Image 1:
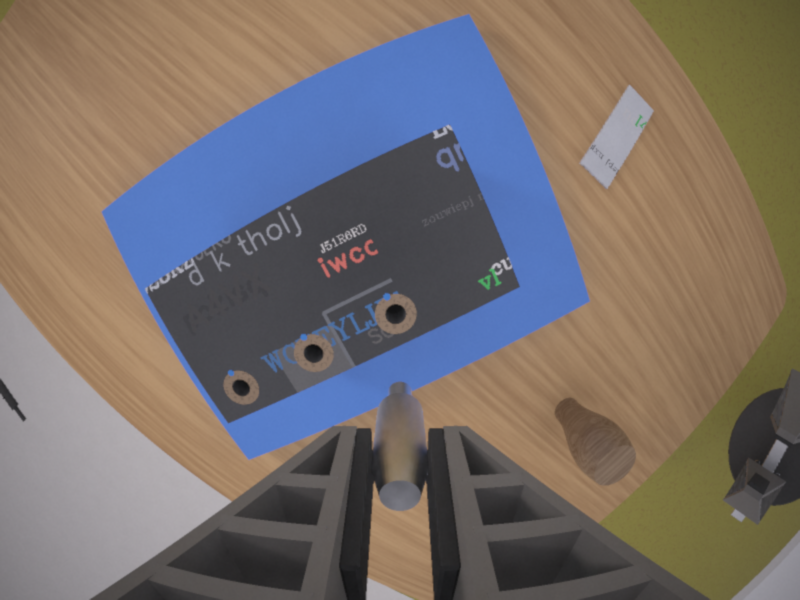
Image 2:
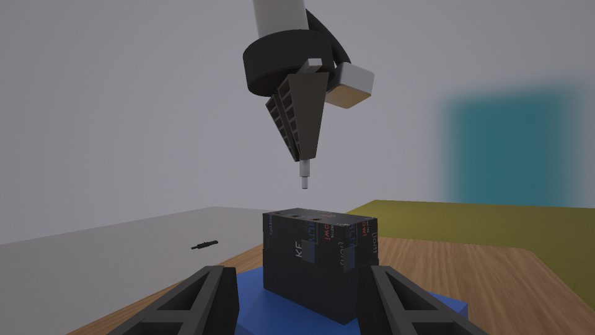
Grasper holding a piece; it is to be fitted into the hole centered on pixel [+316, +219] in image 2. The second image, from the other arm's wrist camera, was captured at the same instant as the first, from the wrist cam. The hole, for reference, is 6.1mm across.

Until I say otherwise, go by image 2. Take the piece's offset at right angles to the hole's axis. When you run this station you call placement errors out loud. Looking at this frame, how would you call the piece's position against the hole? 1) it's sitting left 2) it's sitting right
1
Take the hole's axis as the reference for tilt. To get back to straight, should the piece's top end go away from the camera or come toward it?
Toward
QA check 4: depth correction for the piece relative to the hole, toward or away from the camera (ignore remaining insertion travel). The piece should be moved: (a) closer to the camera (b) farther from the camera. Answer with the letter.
b
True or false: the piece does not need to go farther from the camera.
False
